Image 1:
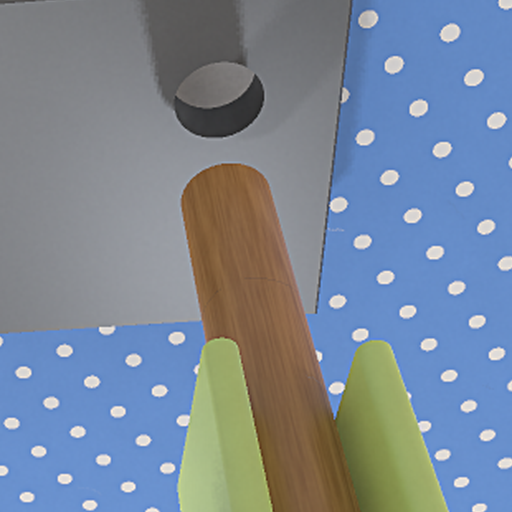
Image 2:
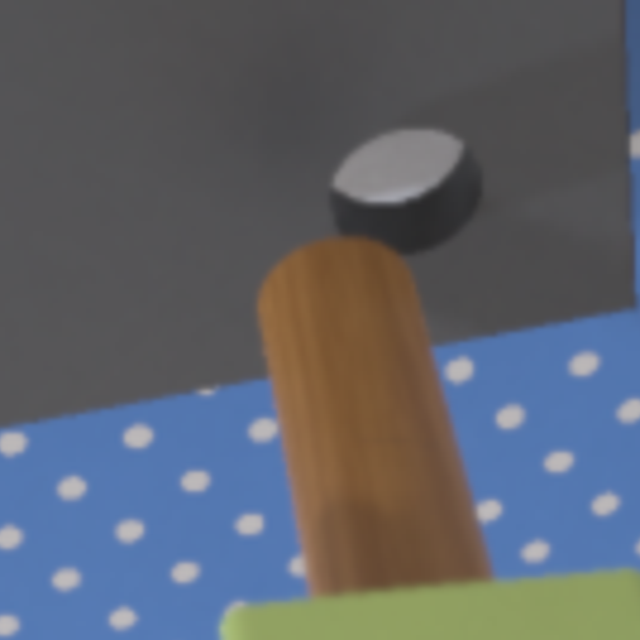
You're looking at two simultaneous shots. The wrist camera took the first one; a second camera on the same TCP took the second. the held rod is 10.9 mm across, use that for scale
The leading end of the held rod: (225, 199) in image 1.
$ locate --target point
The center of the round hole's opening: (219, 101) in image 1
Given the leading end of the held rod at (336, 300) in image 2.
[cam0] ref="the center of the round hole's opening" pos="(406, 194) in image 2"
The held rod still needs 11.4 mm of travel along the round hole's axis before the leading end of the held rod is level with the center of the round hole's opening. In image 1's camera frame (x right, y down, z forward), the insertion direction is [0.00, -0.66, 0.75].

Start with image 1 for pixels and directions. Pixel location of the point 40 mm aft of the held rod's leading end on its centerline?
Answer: (284, 453)
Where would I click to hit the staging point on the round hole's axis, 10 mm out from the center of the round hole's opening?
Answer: (230, 147)
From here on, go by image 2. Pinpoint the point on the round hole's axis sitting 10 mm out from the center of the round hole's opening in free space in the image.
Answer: (429, 276)
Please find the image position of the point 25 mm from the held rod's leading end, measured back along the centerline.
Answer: (393, 553)
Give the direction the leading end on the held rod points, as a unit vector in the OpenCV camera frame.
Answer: [0.00, -0.66, 0.75]
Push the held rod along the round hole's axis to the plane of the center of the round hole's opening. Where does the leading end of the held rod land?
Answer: (314, 206)
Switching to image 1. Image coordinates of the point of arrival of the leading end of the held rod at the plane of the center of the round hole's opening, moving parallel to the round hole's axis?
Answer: (213, 145)
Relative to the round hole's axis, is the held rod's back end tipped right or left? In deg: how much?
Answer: 0°
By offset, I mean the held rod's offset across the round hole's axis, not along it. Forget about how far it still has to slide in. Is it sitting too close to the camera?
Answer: No
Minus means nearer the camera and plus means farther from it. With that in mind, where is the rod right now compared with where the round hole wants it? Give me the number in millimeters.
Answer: +6.4 mm
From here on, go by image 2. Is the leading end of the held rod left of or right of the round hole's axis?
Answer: Left
